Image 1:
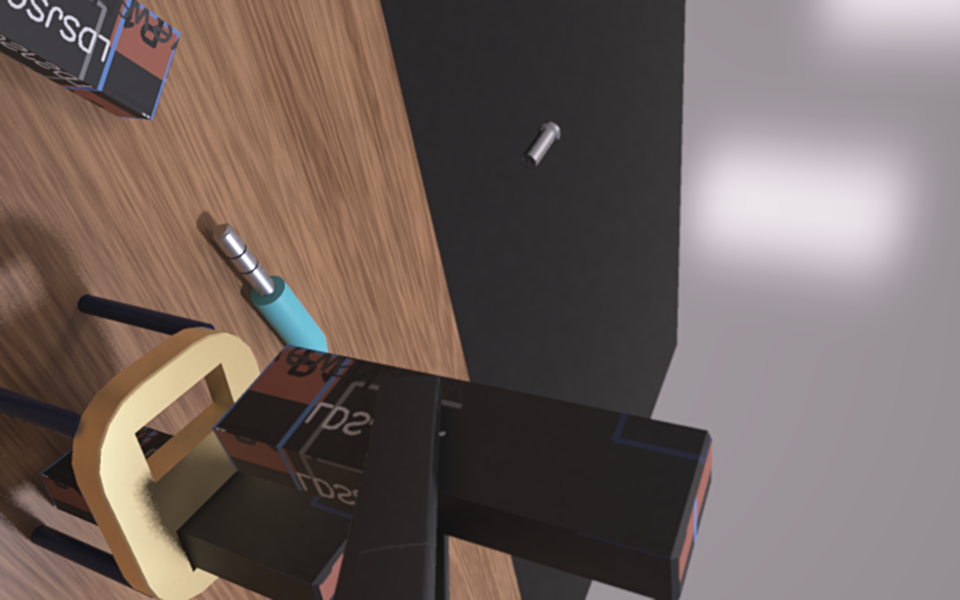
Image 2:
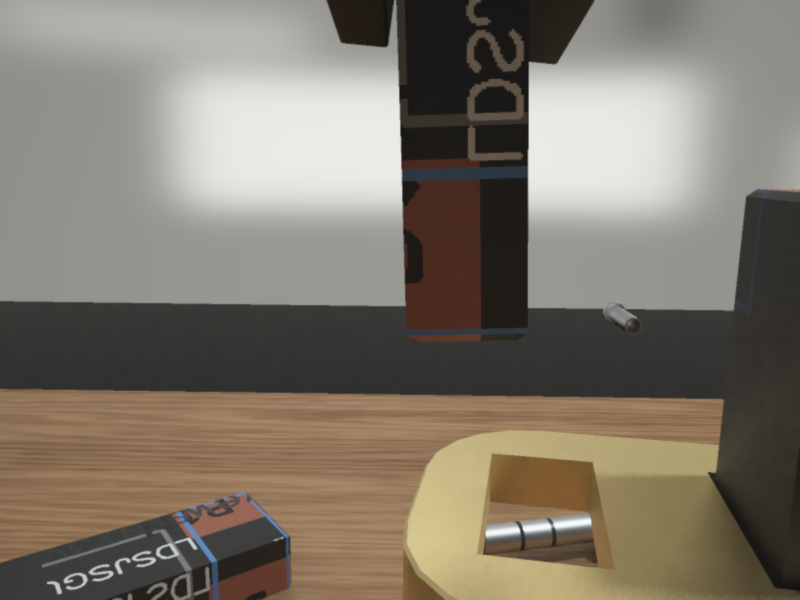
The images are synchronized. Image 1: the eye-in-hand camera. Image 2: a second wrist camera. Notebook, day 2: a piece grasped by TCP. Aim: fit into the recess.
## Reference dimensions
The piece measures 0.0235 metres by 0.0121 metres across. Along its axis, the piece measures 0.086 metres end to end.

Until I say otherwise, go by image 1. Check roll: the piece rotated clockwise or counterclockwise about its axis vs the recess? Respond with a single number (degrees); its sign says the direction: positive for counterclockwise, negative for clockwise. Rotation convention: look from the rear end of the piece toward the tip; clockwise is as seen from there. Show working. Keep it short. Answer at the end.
Across its tip, its midline runs from [223, 445] to [290, 367]
Matched to the recess, that would run from [220, 439] to [292, 373]
So it's rolled about 8° counterclockwise
Final answer: 8
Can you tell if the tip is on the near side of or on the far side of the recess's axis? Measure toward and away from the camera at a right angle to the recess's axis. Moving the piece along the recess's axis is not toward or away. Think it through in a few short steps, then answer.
Image 1: tip at [258, 404], recess at [189, 420]
Image 2: tip at [462, 318], recess at [542, 501]
Let g be the gap along the axis, d the offset away from image 1's camera, and s the offset downward in image 1
s ≈ -7.1 mm
In image 1 it looks 11.1 mm out along the axis: 0.74 g + 0.67 d + 0.02 s = 11.1
In image 2 it looks -10.4 mm across the axis (right is positive): 0.74 d + 0.67 s = -10.4
Solving: g = 22.1 mm, d = -7.6 mm
Final answer: Near side
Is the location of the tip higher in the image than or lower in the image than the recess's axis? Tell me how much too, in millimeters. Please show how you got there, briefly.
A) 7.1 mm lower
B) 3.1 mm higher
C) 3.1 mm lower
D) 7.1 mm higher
Tip at [258, 404], recess at [189, 420]
Gap along the axis ≈ 22.0 mm
Pushed straight in, it lands at [177, 381]
Its miss has a component of 34.4 px toward the top of the picture
Scale that way ≈ 4.83 px/mm
Offset = 34.4 / 4.83 = 7.1 mm
Final answer: D
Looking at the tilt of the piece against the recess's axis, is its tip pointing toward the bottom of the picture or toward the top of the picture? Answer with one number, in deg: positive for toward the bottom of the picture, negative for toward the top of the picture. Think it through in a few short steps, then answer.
Tip at [258, 404]
50 mm back along its center line: [484, 461]
If it were straight, that would be at [485, 470]
The difference has a component of 7.4 px toward the top of the picture
At about 5.98 px/mm, that's 7.4 / 5.98 = 1.2 mm
Its rear end leans asin(1.2 / 50) = 1° that way, so its tip points toward the bottom of the picture
Final answer: 1
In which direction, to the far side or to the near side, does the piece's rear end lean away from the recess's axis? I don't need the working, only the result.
Near side
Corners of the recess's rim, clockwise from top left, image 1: [134, 433], [221, 362], [236, 409], [155, 483]
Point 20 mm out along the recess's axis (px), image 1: [261, 443]
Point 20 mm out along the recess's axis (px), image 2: [551, 340]
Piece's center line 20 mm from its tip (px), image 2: [459, 143]
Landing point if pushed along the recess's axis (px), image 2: [457, 490]
